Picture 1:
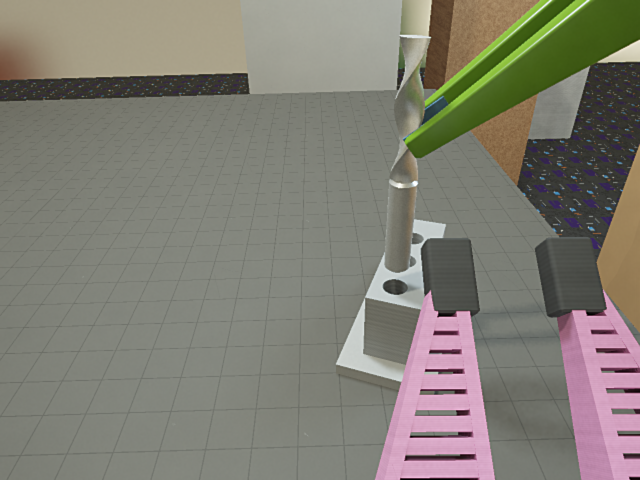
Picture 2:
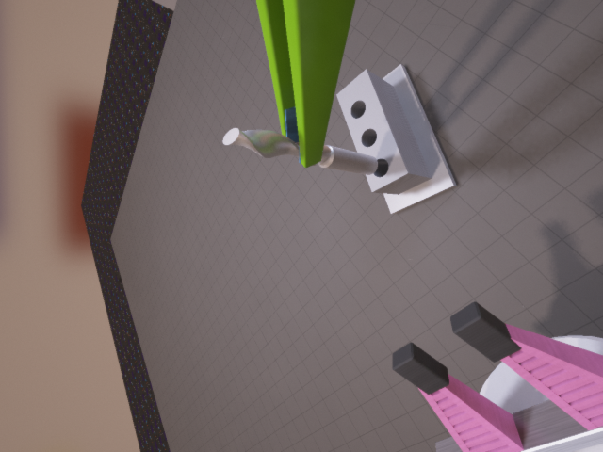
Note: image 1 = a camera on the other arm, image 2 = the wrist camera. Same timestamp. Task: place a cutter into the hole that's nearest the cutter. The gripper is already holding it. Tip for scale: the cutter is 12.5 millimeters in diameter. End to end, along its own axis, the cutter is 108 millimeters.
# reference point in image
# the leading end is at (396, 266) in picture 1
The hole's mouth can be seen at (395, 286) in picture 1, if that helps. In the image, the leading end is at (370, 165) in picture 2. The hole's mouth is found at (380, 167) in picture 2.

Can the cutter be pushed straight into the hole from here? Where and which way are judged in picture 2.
Yes. It's lined up and straight, so push it straight in.
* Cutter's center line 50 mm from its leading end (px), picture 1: (403, 175)
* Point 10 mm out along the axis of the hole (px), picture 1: (396, 271)
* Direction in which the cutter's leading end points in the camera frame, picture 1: [0.03, 0.84, 0.53]
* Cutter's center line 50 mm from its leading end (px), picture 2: (321, 155)
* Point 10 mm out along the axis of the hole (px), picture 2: (372, 166)
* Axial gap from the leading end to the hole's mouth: 12.7 mm
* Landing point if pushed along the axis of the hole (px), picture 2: (380, 167)
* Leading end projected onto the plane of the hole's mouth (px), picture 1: (395, 286)
